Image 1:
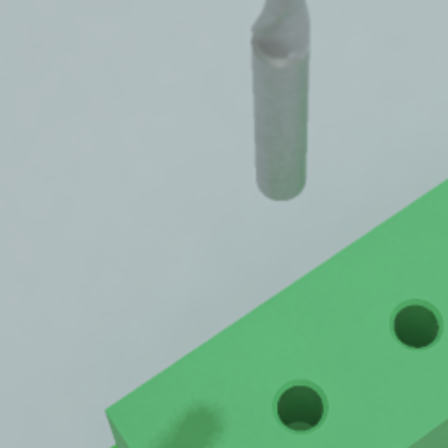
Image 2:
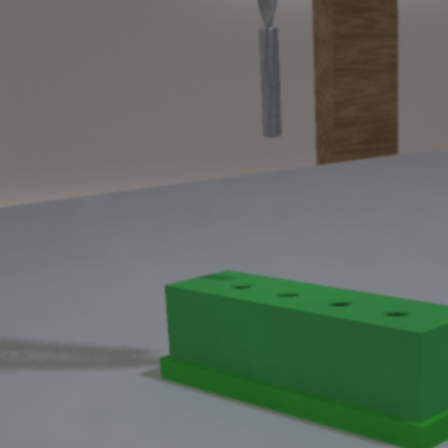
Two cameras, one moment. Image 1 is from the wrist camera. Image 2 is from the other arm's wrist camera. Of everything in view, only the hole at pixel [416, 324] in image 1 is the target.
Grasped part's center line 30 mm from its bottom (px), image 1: x=280, y=20
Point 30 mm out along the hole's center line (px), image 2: x=284, y=176
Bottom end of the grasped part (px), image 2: x=272, y=136
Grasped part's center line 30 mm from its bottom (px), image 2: x=267, y=15
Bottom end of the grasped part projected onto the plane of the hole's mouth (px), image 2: x=278, y=281
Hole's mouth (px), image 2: x=288, y=294
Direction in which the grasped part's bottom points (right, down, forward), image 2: [0.04, 0.96, 0.29]
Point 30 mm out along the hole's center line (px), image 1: x=438, y=221
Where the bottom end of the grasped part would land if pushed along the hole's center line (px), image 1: x=281, y=320
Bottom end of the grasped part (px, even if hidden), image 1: x=281, y=180
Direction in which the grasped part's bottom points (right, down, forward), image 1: [0.00, 0.52, 0.85]
